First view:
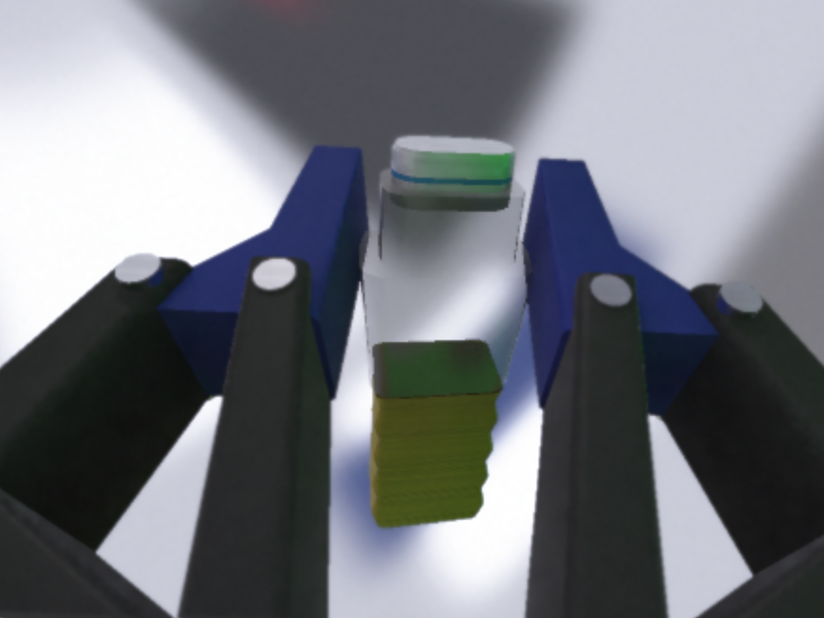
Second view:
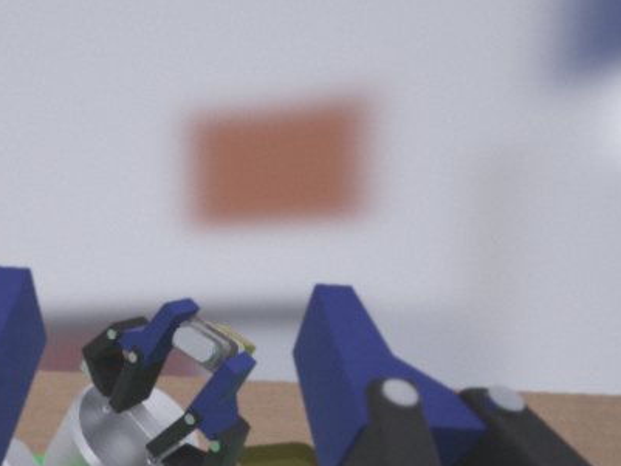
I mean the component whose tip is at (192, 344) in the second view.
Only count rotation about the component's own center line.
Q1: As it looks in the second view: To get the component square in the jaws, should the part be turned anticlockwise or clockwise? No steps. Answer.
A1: clockwise

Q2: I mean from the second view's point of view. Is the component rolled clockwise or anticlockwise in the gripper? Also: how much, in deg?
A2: anticlockwise, 10°

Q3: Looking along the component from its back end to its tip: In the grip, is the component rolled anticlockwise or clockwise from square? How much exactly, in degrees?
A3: clockwise, 10°

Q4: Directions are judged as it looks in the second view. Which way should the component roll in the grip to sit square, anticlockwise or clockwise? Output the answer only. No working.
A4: clockwise
